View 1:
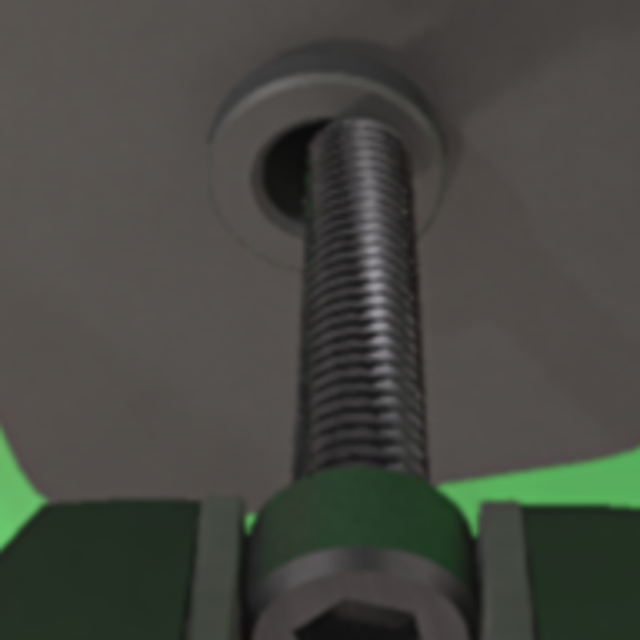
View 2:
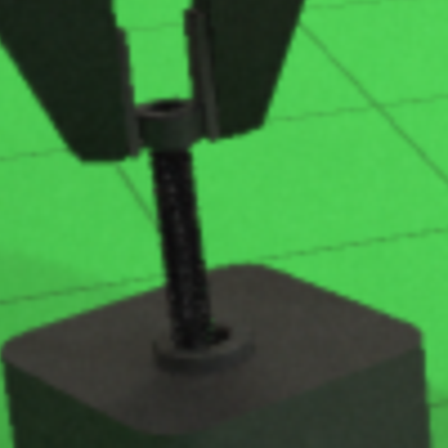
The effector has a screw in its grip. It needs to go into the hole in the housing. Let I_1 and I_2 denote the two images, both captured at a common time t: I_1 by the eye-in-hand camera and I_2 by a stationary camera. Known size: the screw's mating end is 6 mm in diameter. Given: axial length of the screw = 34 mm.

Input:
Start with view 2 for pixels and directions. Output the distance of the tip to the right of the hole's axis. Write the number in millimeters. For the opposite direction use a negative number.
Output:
-1.3

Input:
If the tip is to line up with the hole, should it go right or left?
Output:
Right

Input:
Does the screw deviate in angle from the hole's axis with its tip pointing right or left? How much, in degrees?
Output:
0 degrees

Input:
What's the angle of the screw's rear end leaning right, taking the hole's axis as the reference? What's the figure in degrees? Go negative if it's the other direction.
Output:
0

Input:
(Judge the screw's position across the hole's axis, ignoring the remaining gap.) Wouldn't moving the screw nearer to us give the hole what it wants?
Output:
No

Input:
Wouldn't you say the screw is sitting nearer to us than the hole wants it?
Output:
Yes

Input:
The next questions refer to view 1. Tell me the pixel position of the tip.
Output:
x=360, y=159

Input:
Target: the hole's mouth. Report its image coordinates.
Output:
x=326, y=181

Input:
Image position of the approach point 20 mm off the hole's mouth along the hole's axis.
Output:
x=315, y=424

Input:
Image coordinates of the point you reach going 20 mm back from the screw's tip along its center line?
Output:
x=360, y=399

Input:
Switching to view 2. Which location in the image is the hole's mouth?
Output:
x=202, y=335

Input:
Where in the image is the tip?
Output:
x=193, y=341

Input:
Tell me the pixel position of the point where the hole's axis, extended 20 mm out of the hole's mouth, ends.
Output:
x=186, y=198

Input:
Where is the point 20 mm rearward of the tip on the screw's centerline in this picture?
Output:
x=176, y=204

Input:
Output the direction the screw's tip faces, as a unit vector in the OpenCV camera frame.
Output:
[0.07, 0.95, 0.31]

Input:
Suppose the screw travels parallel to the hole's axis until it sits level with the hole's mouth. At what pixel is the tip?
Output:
x=193, y=342

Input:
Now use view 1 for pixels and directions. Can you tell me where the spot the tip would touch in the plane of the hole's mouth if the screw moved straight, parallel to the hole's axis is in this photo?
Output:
x=360, y=157
